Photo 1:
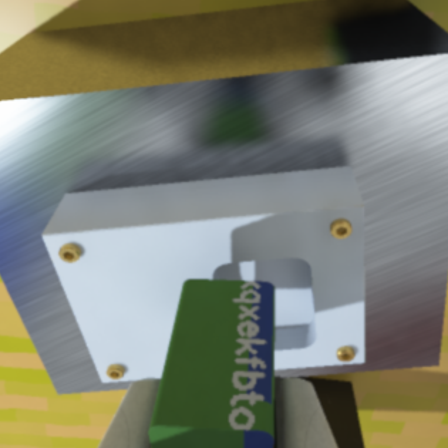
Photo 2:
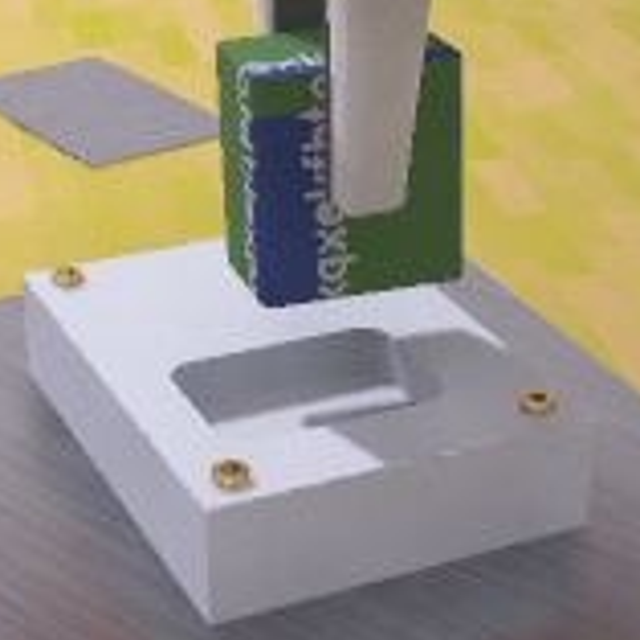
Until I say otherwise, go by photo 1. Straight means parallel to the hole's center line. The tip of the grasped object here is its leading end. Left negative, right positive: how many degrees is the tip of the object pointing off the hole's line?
3°
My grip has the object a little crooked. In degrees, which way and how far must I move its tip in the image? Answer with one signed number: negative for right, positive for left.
3°
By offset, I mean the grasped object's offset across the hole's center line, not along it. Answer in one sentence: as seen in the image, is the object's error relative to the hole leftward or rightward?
Its error is leftward.
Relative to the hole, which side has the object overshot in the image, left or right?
Left
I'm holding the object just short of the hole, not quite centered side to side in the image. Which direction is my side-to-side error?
Leftward.
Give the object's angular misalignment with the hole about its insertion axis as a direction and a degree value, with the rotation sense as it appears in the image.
clockwise 7 deg
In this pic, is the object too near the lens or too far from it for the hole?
Too near
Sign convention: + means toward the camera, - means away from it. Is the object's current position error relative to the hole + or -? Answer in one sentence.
The error is +.
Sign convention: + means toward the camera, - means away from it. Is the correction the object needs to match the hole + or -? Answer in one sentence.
The correction is -.
